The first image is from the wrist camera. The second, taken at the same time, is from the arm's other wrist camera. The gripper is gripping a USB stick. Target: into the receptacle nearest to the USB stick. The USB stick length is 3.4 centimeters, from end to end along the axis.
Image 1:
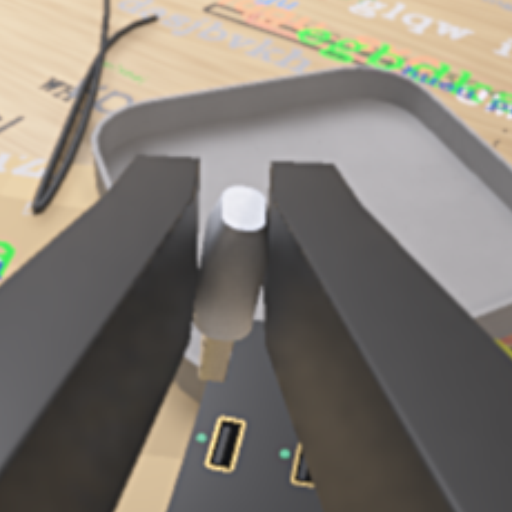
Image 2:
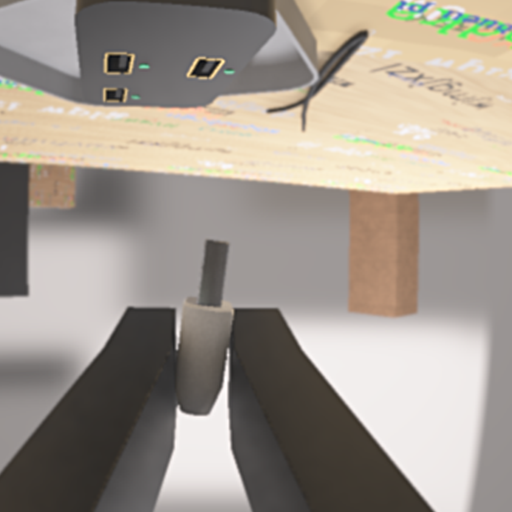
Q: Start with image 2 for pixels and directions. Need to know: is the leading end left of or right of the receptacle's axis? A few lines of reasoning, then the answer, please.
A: Leading end at (216, 240), receptacle at (204, 68)
Gap along the axis ≈ 35.4 mm
Pushed straight in, it lands at (218, 62)
Its miss has a component of 13.4 px right
Scale that way ≈ 4.92 px/mm
Offset = 13.4 / 4.92 = 2.7 mm
Answer: right
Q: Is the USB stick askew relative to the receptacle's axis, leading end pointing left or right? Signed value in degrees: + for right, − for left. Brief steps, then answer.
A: Leading end at (216, 240)
30 mm back along its center line: (197, 390)
If it were straight, that would be at (216, 391)
The difference has a component of 19.2 px left
At about 5.07 px/mm, that's 19.2 / 5.07 = 3.8 mm
Its back end leans asin(3.8 / 30) = 7° that way, so its leading end points right
Answer: +7
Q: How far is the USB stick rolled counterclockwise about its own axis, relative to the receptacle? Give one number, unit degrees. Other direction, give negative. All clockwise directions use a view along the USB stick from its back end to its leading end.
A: +11
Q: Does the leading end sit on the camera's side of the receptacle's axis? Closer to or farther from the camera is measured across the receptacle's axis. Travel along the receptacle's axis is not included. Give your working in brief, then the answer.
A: Image 2: leading end at (216, 240), receptacle at (204, 68)
Image 1: leading end at (212, 354), receptacle at (225, 443)
Let g be the gap along the axis, d the offset away from image 2's camera, and s the offset to the right in image 2
s ≈ 2.7 mm
In image 2 it looks 32.4 mm out along the axis: 0.95 g + 0.31 d = 32.4
In image 1 it looks 15.5 mm out along the axis: 0.54 g + 0.84 d = 15.5
Solving: g = 35.5 mm, d = -4.4 mm
Answer: yes
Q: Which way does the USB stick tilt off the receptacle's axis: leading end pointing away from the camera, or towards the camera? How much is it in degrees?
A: 0°
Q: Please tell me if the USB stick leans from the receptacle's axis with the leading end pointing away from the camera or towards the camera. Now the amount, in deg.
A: 0°
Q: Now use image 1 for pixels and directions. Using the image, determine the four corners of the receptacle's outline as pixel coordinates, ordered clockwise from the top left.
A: (221, 418), (243, 422), (230, 469), (207, 465)
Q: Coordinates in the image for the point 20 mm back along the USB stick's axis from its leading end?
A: (229, 274)
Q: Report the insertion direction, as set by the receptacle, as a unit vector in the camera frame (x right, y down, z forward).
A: [-0.04, 0.86, 0.51]
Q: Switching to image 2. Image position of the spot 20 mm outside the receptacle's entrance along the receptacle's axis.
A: (203, 163)
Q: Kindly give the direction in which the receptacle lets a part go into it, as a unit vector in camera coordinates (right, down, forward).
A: [0.01, -1.00, 0.02]
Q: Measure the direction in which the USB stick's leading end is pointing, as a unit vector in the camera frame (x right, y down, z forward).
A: [0.13, -0.99, 0.03]
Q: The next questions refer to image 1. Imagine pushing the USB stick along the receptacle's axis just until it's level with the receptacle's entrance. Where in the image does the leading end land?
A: (212, 460)
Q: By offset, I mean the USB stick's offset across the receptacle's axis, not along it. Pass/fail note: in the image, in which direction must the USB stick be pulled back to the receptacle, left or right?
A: Right
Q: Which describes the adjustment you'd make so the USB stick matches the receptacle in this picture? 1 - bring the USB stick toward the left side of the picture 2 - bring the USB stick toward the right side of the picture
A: 2
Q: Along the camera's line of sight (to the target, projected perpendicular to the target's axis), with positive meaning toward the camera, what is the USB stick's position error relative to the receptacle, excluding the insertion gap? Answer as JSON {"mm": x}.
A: {"mm": 4.2}
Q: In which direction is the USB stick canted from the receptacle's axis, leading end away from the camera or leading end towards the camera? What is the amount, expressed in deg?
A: 0°
